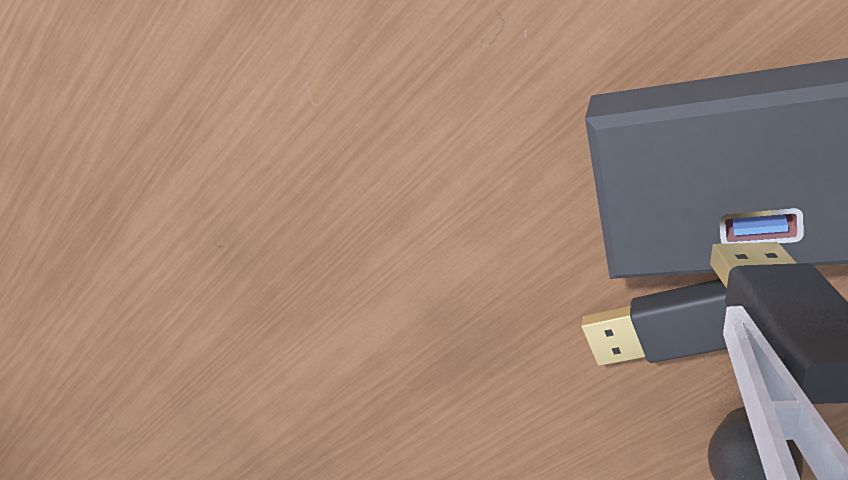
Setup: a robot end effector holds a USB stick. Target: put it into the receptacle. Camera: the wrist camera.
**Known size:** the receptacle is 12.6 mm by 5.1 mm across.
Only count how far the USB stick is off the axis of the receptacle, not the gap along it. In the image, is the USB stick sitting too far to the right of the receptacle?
No
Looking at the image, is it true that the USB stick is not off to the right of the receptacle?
Yes
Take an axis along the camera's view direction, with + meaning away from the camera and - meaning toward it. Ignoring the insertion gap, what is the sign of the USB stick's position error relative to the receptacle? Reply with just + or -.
+
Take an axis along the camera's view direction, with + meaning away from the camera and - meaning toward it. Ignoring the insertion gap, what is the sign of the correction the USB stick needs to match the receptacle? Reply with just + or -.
-
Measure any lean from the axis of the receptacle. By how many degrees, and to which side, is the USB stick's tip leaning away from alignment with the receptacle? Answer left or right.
15 degrees, left
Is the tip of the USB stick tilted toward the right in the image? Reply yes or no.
no
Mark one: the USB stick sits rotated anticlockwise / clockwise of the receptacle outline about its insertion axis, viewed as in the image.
clockwise
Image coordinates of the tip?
(743, 252)
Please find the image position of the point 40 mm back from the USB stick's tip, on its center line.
(845, 381)
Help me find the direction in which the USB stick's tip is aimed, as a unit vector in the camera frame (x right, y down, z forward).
[0.02, -0.44, 0.90]
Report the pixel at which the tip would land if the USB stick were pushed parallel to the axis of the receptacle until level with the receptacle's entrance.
(740, 236)
